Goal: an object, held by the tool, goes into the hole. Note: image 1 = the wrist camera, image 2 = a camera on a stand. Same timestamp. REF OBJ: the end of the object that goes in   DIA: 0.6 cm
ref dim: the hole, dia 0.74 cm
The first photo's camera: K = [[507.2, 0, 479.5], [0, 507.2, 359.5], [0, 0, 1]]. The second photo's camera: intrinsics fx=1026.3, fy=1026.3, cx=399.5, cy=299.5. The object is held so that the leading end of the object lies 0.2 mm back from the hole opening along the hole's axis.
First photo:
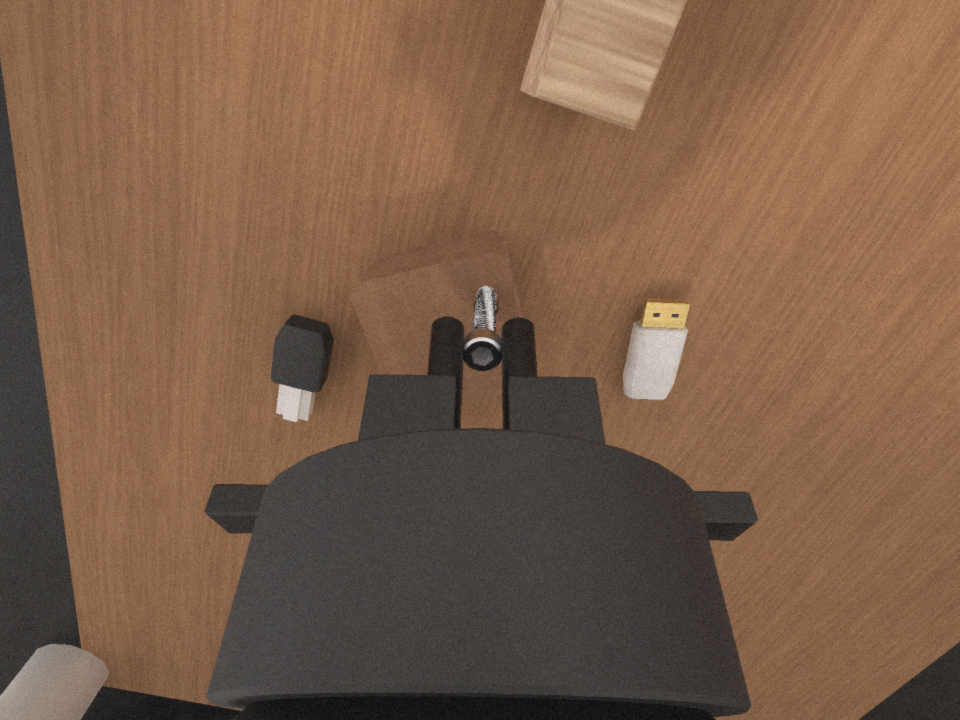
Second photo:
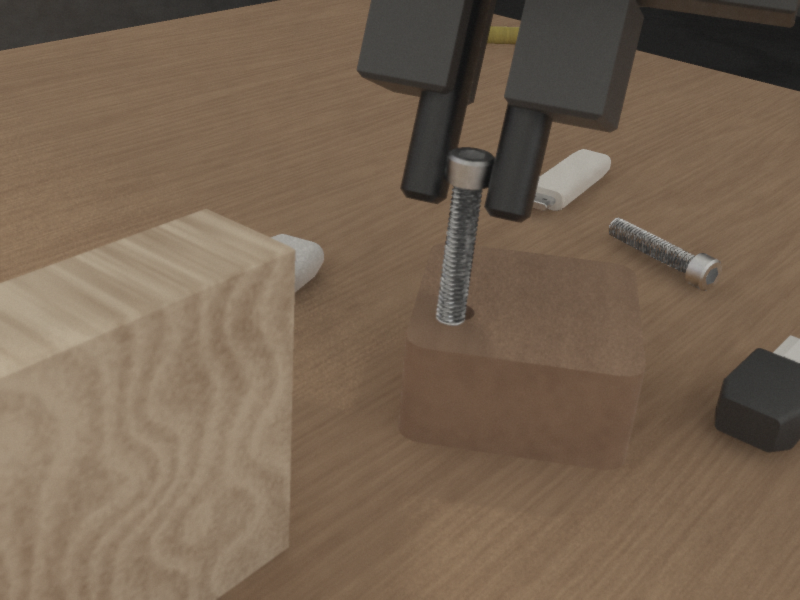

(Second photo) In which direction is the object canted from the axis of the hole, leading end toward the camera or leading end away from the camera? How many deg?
toward, 1.2°

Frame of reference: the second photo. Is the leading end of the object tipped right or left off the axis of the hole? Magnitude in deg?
left, 1.3°

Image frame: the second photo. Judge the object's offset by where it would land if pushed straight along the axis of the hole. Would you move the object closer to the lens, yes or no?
No

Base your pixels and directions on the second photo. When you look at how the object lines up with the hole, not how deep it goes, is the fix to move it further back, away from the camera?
Yes
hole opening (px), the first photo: [486, 307]
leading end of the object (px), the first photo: [486, 294]
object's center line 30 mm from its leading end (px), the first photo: [483, 344]
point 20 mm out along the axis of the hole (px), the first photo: [485, 338]
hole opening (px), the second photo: [457, 311]
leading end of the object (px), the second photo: [450, 319]
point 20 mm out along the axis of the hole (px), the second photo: [466, 223]
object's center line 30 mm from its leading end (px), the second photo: [468, 181]
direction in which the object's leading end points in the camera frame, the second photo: [-0.09, 0.88, 0.46]
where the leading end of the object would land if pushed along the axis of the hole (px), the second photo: [449, 320]
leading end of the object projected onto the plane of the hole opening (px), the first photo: [486, 294]

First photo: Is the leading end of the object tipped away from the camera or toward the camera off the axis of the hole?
toward

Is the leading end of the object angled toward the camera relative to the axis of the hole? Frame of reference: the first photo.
yes
